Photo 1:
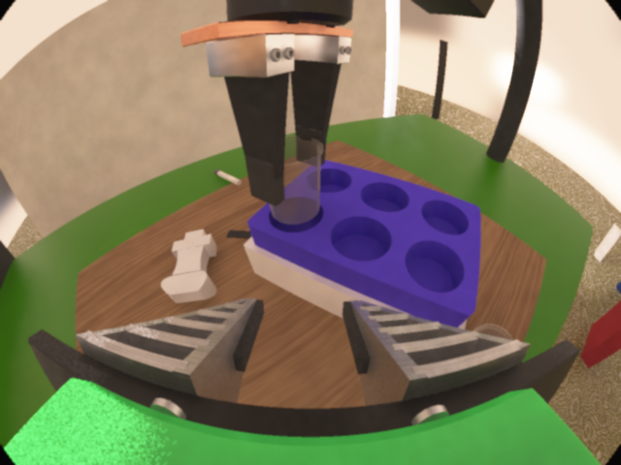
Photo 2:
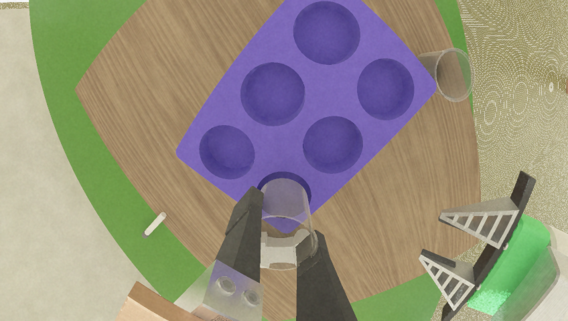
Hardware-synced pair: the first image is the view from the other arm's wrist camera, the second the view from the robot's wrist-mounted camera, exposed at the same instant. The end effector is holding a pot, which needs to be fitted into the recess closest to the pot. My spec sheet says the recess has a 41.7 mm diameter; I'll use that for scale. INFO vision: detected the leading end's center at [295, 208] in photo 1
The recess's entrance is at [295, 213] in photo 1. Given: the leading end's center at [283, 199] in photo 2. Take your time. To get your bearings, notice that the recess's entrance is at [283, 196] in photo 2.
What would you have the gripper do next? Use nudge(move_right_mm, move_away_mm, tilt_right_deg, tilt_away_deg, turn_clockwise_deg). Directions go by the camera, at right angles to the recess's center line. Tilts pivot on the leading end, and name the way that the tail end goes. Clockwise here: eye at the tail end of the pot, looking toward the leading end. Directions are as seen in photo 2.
nudge(0.0, 0.2, 0, 0, 0)
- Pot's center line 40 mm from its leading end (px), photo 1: [289, 159]
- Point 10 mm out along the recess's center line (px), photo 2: [282, 203]
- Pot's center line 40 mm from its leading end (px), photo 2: [279, 236]
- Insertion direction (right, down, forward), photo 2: [0.07, -0.42, 0.91]
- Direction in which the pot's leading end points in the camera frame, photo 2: [0.07, -0.41, 0.91]
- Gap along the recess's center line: 4.9 mm
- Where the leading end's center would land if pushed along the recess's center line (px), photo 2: [283, 196]
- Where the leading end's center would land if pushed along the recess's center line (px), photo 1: [296, 213]
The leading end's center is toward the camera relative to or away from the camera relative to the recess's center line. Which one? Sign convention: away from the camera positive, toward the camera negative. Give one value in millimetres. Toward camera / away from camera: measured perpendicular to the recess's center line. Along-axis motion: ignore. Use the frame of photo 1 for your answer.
0.0
